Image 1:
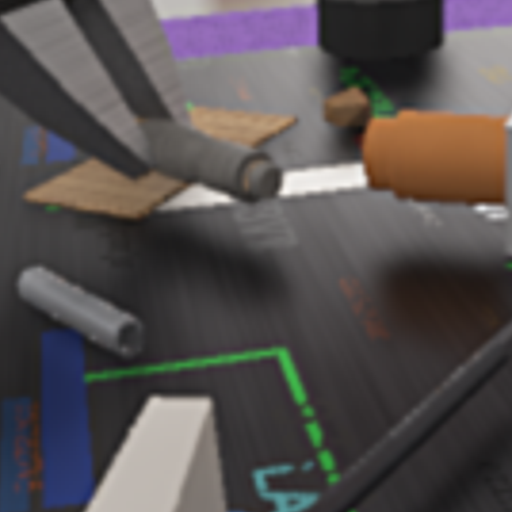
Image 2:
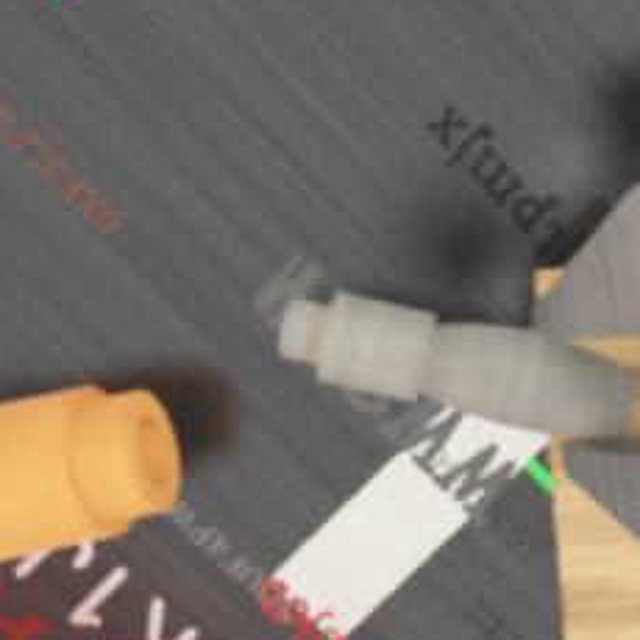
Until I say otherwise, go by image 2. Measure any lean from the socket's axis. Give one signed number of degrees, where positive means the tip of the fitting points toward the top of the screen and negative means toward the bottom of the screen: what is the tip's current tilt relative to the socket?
25

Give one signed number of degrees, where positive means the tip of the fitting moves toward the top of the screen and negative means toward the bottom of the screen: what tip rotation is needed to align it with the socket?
-25

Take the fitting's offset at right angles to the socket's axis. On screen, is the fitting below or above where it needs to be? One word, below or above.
above

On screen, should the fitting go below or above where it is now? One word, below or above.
below

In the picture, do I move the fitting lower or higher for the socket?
Move it lower in the picture.

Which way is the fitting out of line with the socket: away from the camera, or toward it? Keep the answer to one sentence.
It is out of line away from the camera.

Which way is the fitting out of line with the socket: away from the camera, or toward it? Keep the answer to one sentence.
It is out of line away from the camera.

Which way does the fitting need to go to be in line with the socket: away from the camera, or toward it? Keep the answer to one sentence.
It needs to go toward the camera.
